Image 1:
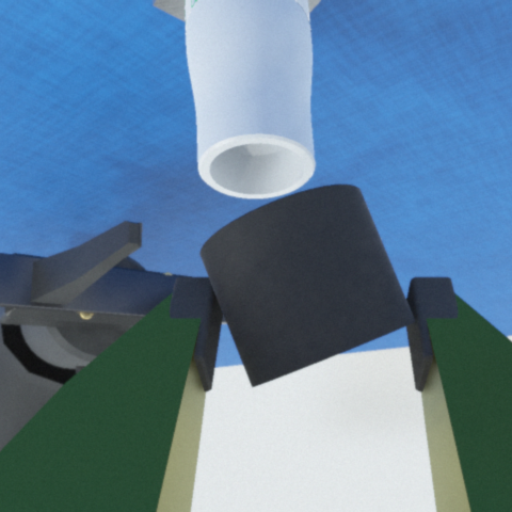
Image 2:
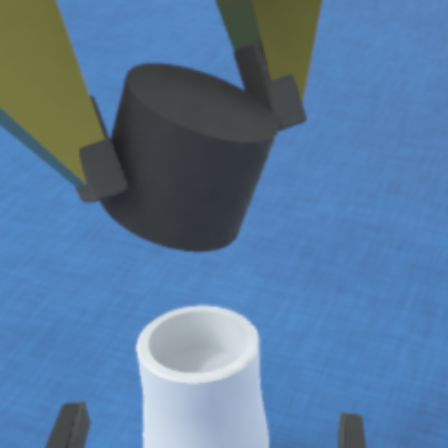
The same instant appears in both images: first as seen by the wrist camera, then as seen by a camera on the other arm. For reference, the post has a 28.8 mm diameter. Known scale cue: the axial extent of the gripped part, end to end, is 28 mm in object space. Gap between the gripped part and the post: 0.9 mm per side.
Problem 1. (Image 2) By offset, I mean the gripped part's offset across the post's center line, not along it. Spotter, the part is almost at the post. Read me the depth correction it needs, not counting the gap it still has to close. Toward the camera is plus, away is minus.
+19.8 mm

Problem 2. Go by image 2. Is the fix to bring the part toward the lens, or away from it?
Toward the lens, 19.8 mm.

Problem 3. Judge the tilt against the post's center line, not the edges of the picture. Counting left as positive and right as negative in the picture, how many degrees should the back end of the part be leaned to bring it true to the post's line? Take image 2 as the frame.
20°

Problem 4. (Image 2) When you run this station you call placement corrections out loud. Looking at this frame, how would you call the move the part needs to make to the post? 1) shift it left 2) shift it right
2

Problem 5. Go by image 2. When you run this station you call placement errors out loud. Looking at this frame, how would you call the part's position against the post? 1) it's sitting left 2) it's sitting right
1
